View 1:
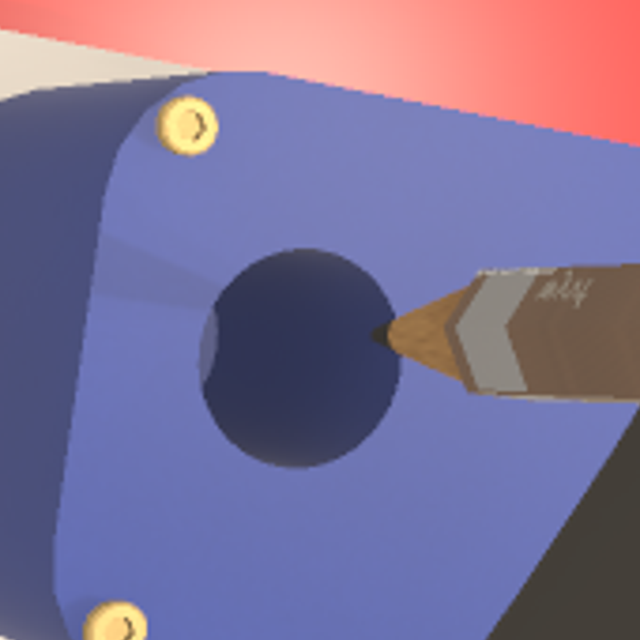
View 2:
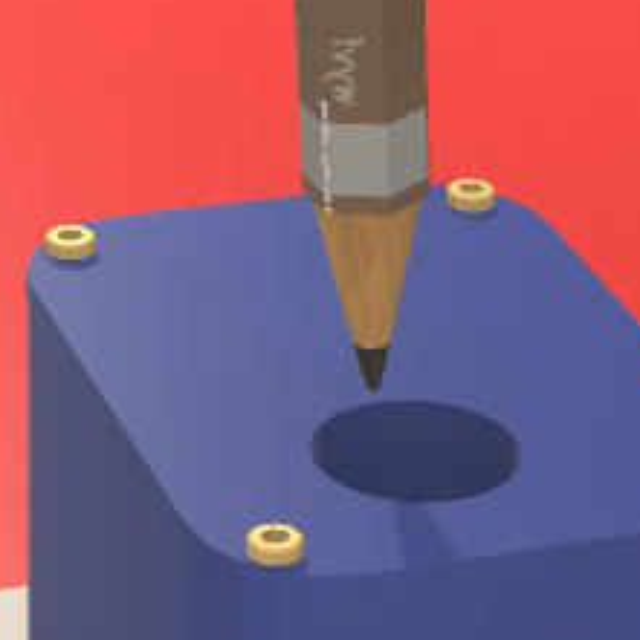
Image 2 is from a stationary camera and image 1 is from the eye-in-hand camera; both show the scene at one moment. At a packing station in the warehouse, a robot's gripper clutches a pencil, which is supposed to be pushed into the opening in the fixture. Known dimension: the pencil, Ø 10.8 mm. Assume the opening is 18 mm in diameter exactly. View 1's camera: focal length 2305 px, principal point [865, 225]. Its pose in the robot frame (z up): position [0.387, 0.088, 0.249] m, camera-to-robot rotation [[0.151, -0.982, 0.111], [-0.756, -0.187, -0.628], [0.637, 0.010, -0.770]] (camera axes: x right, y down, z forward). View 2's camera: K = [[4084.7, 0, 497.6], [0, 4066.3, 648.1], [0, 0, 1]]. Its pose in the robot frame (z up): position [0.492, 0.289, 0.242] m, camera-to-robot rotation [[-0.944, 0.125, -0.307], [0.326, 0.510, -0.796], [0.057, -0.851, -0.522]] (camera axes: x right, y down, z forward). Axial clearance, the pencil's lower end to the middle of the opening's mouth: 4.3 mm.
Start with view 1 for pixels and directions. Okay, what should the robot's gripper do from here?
Tilt the pencil's back end 3 deg down in the image and 4 deg towards the camera, pivoting on its leading end. Move the pencil 0.25 cm down in the image and 0.40 cm towards the camera. Then slide it straight in.
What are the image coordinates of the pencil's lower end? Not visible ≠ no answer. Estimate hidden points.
[375, 335]
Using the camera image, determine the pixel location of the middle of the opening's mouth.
[303, 358]
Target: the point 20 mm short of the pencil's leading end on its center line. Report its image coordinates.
[518, 335]
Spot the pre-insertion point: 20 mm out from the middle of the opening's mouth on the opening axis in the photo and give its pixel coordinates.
[423, 373]
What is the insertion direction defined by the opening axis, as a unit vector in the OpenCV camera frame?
[-0.64, -0.01, 0.77]
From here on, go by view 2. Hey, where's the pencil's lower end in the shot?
[373, 388]
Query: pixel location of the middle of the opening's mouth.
[415, 450]
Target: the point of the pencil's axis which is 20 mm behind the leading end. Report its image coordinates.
[365, 169]
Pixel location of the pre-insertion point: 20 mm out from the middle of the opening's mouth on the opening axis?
[426, 237]
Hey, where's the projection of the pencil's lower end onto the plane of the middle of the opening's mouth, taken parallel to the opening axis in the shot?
[371, 432]
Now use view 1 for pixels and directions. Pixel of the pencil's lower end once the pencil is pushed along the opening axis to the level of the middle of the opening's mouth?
[351, 332]
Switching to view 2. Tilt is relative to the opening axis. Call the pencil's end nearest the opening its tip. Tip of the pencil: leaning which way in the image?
Right
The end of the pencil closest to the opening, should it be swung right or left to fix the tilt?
It should be swung left.
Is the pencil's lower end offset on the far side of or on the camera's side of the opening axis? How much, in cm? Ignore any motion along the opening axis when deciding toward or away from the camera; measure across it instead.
0.27 cm to the far side
